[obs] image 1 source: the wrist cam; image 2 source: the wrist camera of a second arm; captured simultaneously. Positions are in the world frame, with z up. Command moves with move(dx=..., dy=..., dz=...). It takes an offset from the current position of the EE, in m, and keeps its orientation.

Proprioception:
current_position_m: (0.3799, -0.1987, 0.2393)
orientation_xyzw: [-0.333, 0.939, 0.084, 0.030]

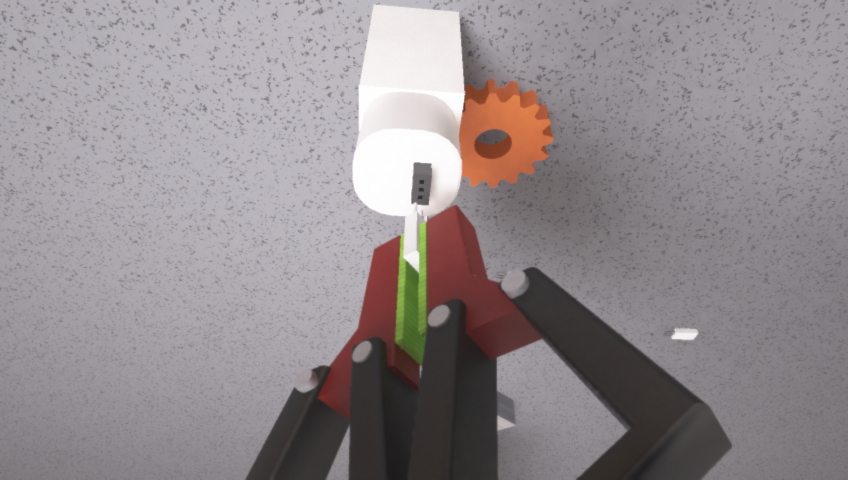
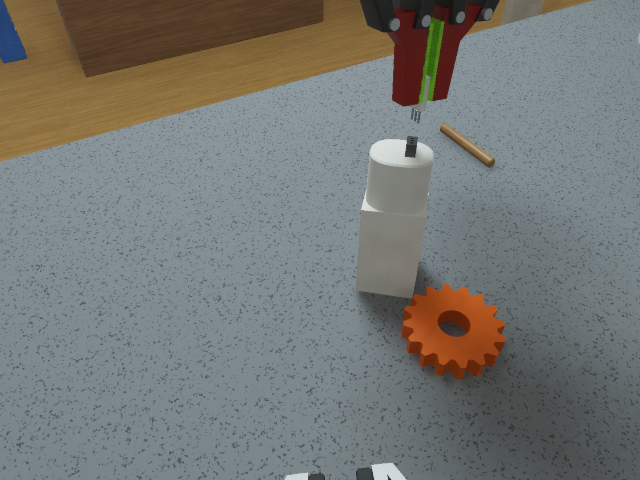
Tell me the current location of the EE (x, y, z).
(0.3799, -0.1987, 0.2393)
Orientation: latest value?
[-0.333, 0.939, 0.084, 0.030]
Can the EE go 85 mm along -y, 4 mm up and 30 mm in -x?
move(dx=-0.0300, dy=-0.0850, dz=0.0040)
